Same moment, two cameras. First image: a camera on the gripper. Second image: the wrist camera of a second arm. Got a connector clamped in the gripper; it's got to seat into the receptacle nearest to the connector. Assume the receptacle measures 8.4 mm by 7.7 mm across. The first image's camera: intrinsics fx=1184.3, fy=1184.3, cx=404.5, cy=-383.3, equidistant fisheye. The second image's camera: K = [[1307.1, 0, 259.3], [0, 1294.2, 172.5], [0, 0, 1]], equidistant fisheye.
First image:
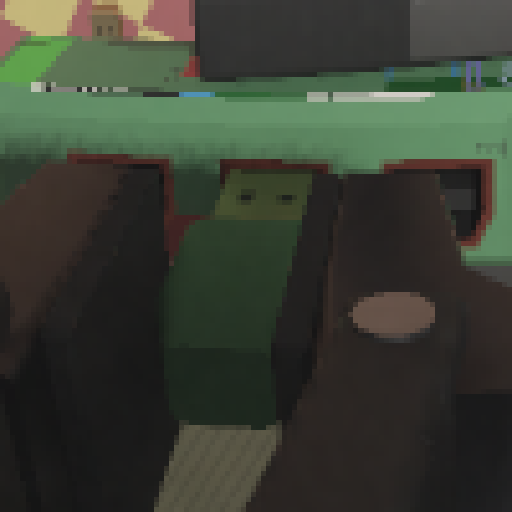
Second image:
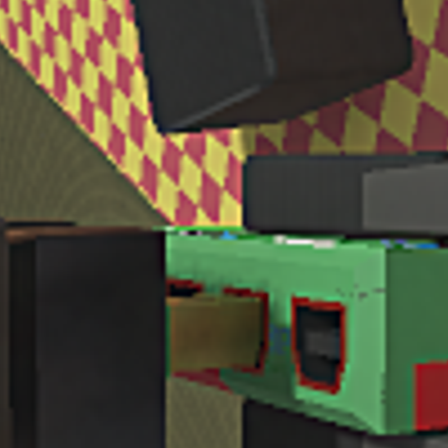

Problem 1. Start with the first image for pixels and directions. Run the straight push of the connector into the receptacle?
Yes. It's lined up and straight, so guide it straight in.
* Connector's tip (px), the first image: (277, 204)
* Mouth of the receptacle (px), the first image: (277, 204)
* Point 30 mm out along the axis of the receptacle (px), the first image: (221, 396)
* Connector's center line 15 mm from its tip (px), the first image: (252, 288)
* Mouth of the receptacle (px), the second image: (245, 330)
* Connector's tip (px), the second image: (244, 329)
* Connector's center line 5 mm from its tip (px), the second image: (205, 332)
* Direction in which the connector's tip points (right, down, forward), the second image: [0.86, 0.00, 0.51]
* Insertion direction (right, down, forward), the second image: [0.86, 0.00, 0.51]
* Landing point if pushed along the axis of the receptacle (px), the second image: (245, 329)
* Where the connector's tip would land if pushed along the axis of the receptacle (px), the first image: (278, 203)
